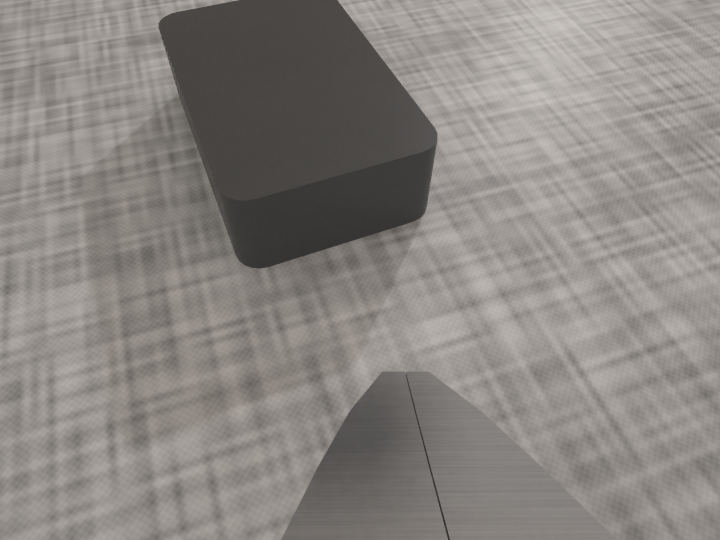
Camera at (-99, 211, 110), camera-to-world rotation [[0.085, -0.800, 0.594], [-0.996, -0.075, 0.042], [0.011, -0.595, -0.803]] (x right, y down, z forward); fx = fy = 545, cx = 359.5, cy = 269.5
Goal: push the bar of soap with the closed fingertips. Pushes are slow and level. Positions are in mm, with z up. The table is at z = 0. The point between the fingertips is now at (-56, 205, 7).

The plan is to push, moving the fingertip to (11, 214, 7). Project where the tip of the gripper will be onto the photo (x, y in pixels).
(378, 169)

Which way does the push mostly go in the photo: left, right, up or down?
up

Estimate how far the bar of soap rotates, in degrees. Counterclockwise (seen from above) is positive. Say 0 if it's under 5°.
12

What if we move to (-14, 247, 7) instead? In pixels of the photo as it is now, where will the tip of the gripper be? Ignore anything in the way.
(239, 231)

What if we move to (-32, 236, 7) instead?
(271, 295)
